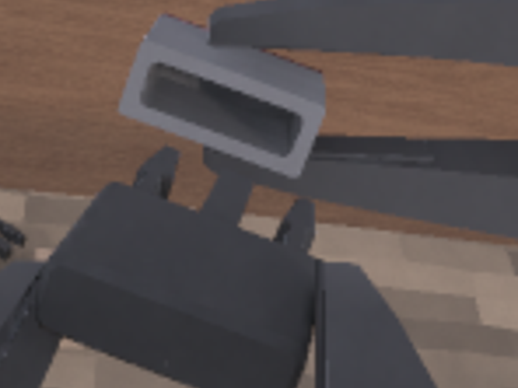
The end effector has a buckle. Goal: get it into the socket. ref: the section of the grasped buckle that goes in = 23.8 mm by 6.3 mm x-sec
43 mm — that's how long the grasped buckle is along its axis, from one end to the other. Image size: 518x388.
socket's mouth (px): (221, 109)
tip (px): (231, 193)
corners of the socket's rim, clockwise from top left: (152, 59), (306, 116), (288, 159), (136, 103)
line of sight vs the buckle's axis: 21.8 deg
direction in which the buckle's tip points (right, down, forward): [0.16, -0.41, 0.90]
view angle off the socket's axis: 16.3 deg
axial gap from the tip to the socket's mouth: 23.7 mm
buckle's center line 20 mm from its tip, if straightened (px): (220, 252)
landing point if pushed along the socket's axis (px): (242, 141)

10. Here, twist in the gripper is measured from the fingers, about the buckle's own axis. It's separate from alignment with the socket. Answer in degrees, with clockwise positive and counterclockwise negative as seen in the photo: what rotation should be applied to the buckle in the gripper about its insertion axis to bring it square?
-20.3°

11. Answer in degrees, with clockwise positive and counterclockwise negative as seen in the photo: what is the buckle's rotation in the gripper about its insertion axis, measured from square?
+20.3°

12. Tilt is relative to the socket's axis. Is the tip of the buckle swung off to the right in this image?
Yes.

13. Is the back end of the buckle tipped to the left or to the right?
left

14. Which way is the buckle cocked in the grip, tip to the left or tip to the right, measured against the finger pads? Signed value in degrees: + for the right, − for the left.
5.0

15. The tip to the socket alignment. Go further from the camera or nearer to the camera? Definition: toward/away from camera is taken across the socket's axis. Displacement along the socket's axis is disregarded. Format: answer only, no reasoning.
nearer
